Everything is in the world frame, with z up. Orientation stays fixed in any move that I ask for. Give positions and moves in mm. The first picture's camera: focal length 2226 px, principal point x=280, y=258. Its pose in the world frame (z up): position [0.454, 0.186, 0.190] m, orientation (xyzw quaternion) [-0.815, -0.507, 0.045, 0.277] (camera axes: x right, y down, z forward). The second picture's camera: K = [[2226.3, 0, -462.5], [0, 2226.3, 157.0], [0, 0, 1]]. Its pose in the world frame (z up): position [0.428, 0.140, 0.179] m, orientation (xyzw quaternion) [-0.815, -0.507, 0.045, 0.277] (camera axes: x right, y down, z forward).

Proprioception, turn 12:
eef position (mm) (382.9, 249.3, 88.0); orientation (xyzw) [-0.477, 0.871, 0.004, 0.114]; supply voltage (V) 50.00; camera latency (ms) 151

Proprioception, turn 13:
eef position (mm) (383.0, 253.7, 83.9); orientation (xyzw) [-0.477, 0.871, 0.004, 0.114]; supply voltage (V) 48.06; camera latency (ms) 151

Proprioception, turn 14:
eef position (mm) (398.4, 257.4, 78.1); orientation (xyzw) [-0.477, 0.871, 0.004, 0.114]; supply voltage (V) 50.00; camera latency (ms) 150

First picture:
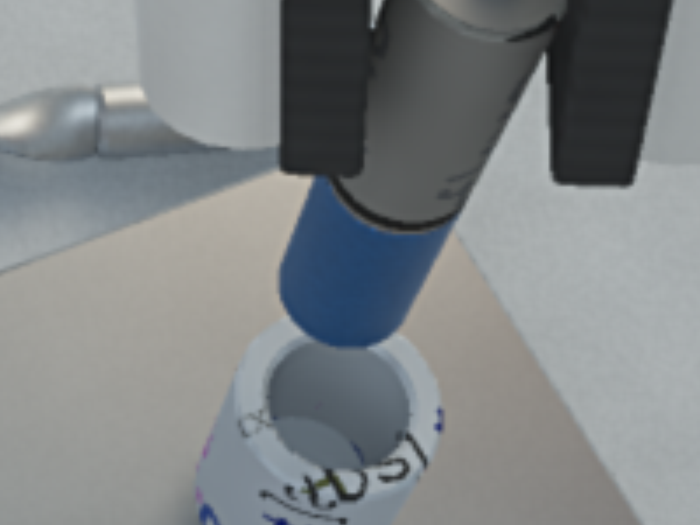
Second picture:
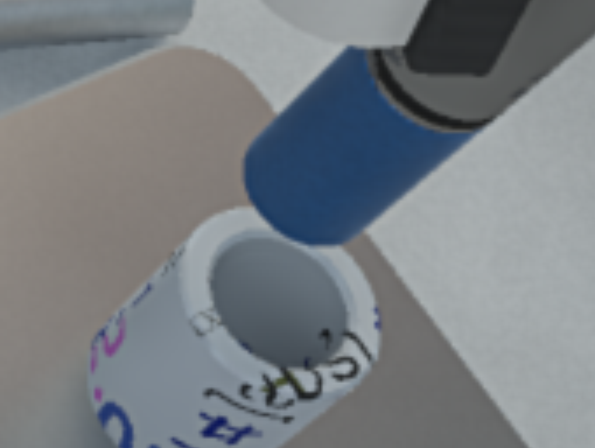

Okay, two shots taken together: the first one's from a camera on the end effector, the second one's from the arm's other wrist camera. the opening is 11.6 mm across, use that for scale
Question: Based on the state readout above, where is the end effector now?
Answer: (398.4, 257.4, 78.1)
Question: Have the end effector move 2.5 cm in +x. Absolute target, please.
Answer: (423.4, 257.4, 78.1)
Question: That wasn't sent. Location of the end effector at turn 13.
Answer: (383.0, 253.7, 83.9)
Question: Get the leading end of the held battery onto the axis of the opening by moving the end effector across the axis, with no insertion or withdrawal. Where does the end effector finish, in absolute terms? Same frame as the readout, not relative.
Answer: (403.8, 256.2, 78.1)
